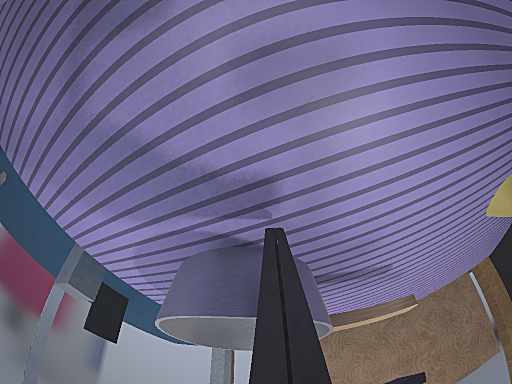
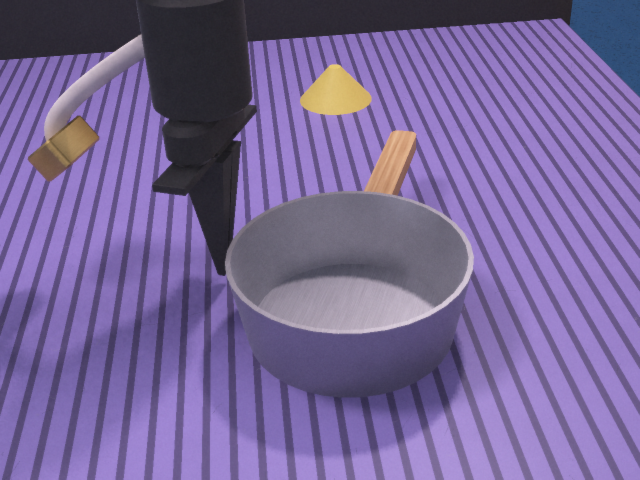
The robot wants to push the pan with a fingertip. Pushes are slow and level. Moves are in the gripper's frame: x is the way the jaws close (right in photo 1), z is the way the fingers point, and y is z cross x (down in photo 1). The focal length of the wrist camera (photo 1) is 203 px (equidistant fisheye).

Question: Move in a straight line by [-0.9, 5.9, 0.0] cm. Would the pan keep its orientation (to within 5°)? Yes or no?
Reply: Yes

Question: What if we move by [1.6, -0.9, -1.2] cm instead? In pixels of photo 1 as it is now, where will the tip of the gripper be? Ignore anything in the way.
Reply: [303, 234]
